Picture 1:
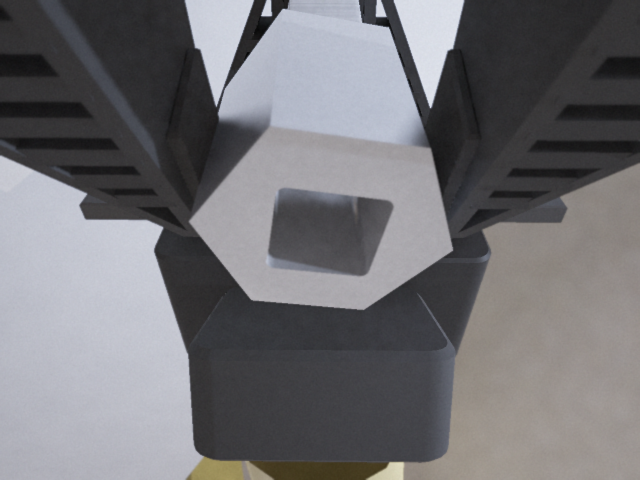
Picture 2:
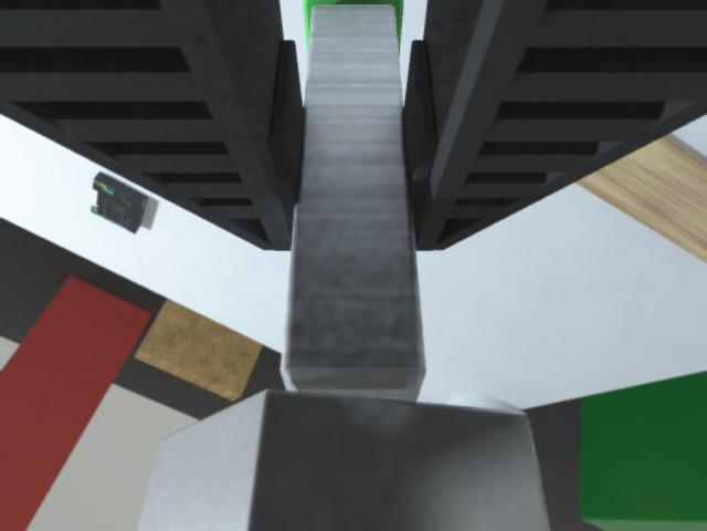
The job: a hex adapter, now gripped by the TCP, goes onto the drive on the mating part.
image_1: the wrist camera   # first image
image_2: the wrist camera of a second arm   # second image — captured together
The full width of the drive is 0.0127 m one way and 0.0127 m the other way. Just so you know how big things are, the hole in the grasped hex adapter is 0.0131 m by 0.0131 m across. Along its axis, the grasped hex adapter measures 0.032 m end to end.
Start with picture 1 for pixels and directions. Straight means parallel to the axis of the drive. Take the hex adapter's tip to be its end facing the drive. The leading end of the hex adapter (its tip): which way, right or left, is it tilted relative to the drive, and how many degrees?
Left, 1.7°
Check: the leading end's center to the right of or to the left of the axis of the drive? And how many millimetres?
0.4 mm left
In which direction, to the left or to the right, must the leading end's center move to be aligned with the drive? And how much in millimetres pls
0.4 mm right
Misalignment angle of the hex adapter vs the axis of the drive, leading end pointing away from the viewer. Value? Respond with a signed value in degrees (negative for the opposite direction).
0.3
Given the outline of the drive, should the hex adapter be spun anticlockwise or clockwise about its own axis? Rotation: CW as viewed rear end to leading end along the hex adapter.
Anticlockwise
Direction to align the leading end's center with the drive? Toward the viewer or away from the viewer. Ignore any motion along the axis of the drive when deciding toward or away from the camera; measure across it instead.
Toward
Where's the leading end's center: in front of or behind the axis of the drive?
Behind
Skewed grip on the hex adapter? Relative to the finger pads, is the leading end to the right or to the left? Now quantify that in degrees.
1.7 degrees left
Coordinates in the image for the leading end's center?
(320, 102)
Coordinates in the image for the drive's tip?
(323, 65)
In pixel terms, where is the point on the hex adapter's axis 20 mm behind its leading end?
(323, 175)
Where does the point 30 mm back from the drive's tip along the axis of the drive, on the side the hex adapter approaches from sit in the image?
(322, 175)
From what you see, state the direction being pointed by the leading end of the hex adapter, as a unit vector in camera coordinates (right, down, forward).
[-0.02, -0.71, 0.70]
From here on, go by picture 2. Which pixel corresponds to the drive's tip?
(353, 407)
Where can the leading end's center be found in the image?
(358, 451)
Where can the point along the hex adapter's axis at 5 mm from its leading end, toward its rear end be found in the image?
(357, 519)
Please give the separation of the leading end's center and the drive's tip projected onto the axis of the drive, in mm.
4.9
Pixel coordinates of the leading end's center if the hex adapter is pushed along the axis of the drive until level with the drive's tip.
(358, 392)
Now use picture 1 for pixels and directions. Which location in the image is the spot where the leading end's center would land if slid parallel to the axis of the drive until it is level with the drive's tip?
(320, 88)
